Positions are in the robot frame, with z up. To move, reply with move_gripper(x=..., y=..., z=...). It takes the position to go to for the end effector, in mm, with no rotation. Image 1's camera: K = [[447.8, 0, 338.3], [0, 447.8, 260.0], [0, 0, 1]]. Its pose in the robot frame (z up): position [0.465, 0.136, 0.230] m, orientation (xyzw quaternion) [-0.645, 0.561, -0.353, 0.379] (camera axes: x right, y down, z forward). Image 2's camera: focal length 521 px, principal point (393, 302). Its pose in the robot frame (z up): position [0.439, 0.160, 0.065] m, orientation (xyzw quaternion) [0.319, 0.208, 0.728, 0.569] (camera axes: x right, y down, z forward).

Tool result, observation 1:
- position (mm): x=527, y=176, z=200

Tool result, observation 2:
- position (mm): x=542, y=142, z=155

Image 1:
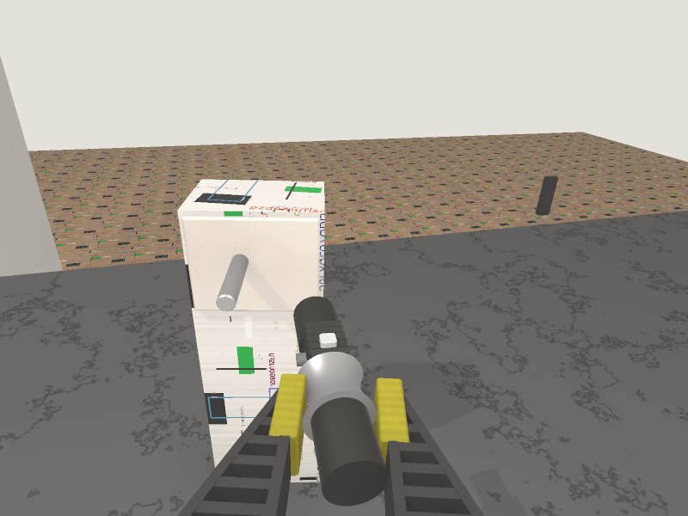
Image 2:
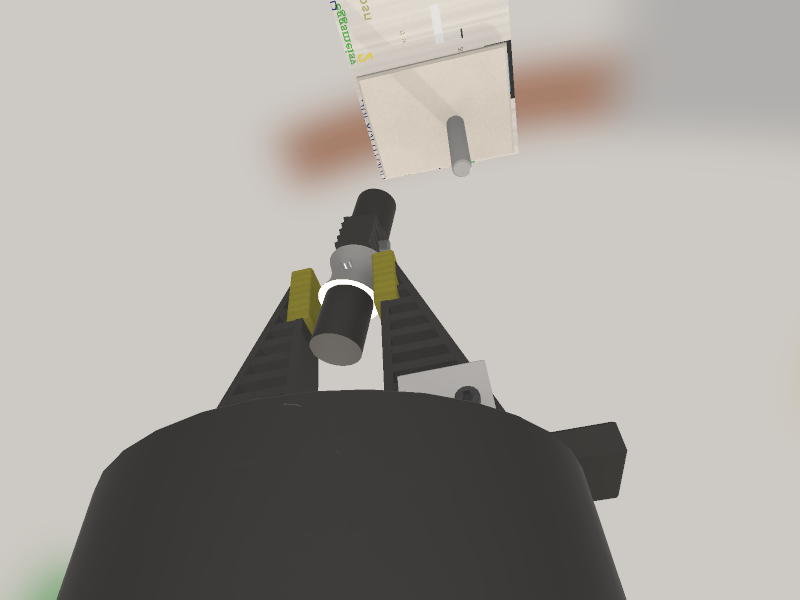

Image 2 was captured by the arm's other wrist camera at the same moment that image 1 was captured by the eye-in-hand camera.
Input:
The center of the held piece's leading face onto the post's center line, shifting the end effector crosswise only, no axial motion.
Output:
move_gripper(x=538, y=169, z=153)
